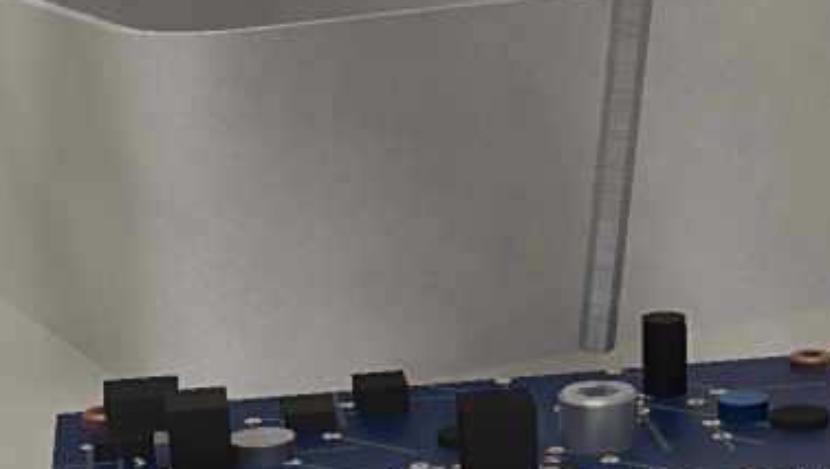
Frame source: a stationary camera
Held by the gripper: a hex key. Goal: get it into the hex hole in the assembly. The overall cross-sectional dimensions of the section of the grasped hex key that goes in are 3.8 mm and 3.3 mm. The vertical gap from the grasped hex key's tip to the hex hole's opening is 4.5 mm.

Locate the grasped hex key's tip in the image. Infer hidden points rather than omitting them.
(595, 348)

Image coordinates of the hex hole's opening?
(598, 390)

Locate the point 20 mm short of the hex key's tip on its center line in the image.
(616, 157)

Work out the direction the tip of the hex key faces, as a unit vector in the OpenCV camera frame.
[-0.08, 0.91, 0.41]

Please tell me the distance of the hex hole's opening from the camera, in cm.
25.5 cm

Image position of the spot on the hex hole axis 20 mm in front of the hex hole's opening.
(592, 199)

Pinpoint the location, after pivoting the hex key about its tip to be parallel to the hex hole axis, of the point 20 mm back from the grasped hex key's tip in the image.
(590, 154)

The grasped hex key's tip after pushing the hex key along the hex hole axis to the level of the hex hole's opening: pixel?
(596, 391)

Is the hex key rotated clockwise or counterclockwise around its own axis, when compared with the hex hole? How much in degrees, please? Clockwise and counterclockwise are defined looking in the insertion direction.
Hard to tell from this view: somewhere between 34° clockwise and 6° clockwise. I'd look again from closer, or from another side.

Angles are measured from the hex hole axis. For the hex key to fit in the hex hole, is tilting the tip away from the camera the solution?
No

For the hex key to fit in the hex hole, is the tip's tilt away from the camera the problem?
Yes

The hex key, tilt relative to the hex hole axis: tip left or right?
left
